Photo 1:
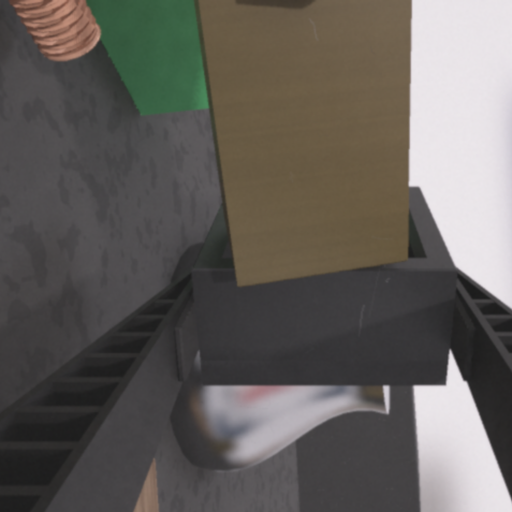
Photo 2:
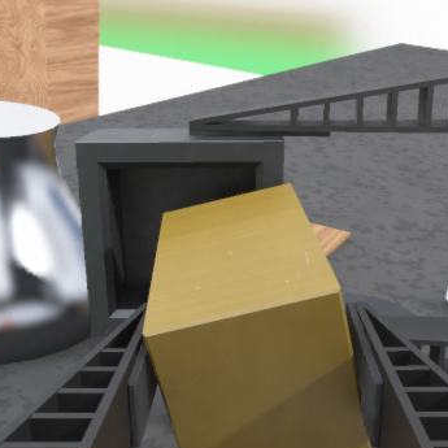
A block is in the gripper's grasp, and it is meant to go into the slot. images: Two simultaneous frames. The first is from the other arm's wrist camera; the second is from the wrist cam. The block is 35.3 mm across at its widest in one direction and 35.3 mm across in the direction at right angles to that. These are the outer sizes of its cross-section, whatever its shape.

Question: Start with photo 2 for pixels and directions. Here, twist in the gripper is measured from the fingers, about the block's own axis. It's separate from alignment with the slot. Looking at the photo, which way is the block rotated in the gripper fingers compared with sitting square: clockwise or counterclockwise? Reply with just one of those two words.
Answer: counterclockwise
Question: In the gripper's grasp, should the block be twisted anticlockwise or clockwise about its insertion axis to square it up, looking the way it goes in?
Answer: Clockwise
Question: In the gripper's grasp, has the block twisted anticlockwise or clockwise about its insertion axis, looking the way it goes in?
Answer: Anticlockwise
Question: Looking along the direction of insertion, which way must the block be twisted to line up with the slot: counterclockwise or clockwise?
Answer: clockwise
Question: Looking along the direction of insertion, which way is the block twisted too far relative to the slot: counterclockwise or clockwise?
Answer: counterclockwise
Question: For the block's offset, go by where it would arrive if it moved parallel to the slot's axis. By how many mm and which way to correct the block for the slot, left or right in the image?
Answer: 16.8 mm left
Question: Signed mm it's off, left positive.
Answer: -16.8 mm
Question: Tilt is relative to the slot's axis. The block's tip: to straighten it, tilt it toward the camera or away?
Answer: Away, by 2°.
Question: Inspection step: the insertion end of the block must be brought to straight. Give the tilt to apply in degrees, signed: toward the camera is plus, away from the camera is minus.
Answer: -2°
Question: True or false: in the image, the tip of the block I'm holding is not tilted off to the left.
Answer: False
